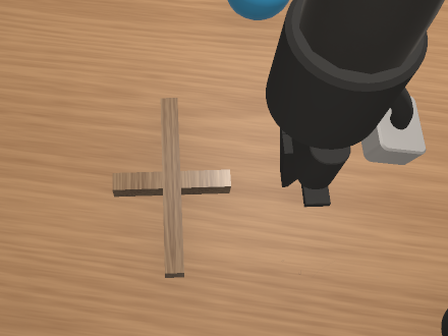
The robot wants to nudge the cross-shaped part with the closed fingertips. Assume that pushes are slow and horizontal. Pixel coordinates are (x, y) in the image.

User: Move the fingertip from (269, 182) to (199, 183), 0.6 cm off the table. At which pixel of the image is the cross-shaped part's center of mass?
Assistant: (171, 183)

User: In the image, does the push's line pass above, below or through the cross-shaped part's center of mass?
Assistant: Through it

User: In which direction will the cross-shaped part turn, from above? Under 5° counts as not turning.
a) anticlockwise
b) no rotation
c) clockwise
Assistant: b
